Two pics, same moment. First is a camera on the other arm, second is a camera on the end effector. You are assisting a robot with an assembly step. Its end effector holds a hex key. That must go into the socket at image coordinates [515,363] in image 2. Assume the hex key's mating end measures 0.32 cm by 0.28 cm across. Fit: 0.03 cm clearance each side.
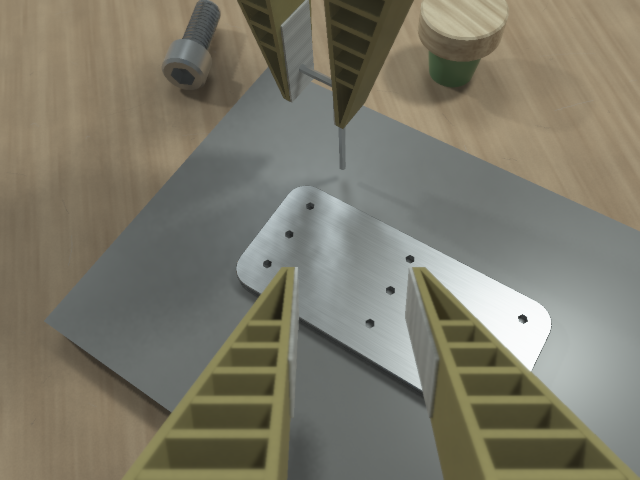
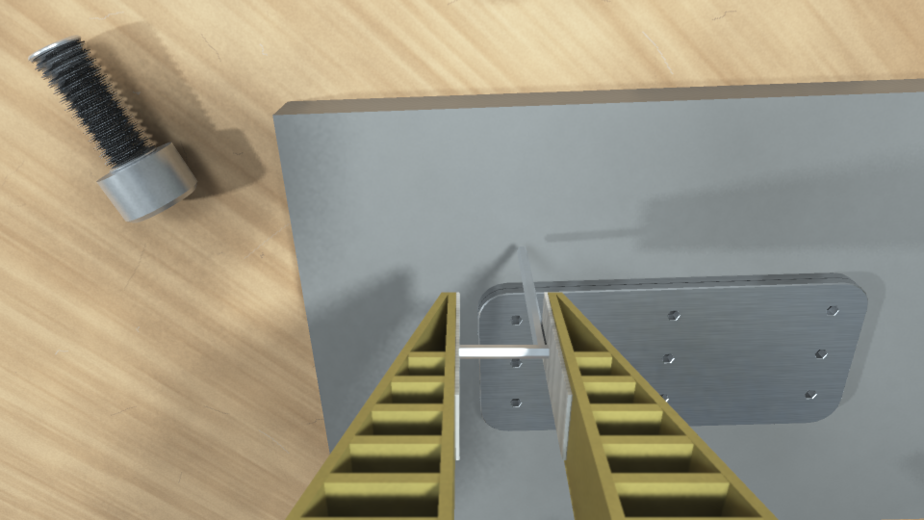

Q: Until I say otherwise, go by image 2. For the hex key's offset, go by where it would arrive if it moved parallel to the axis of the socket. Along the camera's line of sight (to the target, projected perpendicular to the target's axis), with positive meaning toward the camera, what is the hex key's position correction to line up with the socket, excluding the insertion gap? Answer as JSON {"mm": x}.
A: {"mm": -41.7}
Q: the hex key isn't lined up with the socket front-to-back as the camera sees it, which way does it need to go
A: back, away from the camera
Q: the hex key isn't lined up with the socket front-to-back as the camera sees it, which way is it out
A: forward, toward the camera
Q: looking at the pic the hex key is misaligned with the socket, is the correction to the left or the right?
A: to the left
